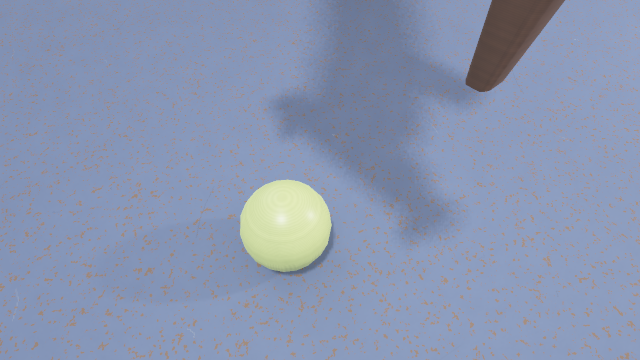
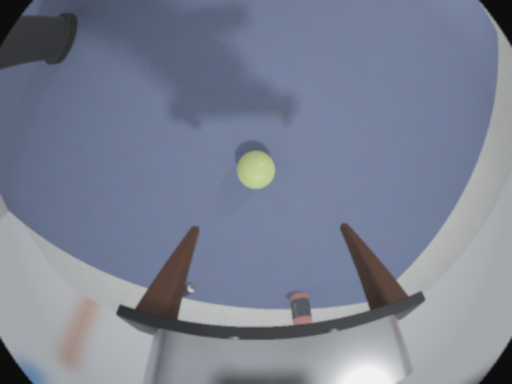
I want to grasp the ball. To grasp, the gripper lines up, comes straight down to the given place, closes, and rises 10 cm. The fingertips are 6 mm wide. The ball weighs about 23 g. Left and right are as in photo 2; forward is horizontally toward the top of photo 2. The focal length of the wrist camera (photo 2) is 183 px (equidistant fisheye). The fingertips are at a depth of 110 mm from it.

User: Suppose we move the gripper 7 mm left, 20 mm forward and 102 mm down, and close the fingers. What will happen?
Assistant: The fingers miss it, and close on air.
